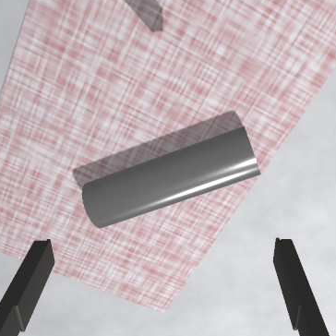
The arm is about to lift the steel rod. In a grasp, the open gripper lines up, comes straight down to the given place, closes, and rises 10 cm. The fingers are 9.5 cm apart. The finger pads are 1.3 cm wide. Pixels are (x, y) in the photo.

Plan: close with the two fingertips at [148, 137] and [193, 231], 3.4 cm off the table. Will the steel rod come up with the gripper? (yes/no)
no
